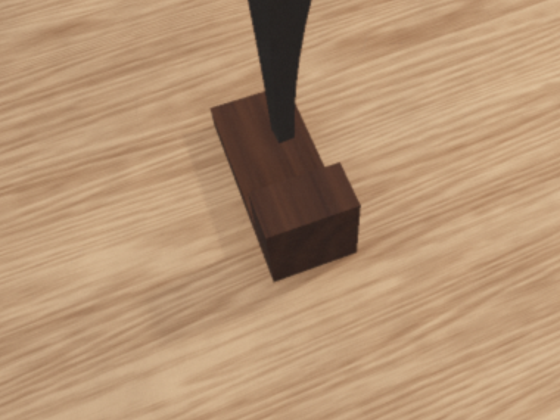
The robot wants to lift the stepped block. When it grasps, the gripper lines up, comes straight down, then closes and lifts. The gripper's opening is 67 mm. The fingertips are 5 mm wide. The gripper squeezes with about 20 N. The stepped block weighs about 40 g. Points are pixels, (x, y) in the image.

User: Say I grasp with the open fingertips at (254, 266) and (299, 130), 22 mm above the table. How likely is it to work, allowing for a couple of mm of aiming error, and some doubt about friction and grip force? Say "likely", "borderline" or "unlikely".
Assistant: borderline
